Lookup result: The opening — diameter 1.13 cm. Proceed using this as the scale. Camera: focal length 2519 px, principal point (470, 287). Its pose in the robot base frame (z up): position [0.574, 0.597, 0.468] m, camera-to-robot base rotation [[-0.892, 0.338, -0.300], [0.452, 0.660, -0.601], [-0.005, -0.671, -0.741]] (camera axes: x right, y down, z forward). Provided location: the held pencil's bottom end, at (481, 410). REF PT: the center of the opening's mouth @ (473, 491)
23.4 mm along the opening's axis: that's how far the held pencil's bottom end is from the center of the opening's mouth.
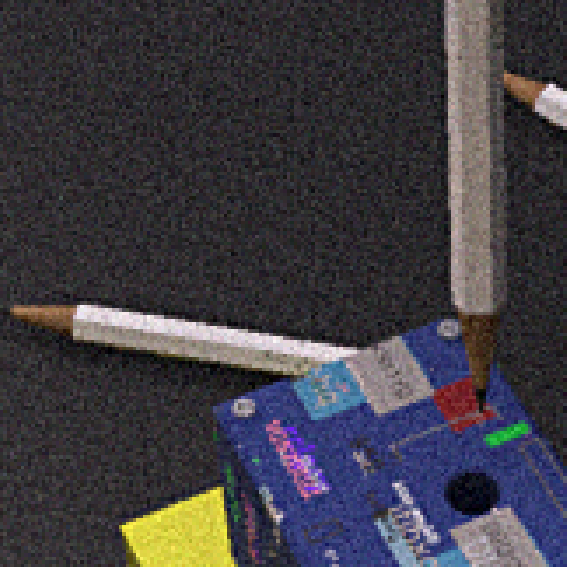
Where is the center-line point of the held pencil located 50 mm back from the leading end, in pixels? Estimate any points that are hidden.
(477, 186)

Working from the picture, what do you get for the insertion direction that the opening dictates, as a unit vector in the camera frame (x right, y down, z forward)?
[0.00, 0.67, 0.74]

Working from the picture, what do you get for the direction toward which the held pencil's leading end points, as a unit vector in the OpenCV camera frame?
[0.02, 0.89, 0.45]

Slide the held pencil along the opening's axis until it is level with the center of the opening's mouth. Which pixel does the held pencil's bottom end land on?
(481, 481)

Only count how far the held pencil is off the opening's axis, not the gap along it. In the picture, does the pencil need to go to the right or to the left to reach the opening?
It needs to go to the left.

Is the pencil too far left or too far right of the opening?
right

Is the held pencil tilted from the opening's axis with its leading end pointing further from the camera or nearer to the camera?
Nearer

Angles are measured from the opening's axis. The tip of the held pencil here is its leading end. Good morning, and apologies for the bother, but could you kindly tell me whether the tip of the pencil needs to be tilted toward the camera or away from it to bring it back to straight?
Away

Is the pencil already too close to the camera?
No

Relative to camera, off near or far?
Far

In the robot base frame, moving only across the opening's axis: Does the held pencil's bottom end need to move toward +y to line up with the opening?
Yes

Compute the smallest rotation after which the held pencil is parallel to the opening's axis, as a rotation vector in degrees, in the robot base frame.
[-19, 9, 0]

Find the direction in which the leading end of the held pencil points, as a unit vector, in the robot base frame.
[0.15, 0.32, -0.93]
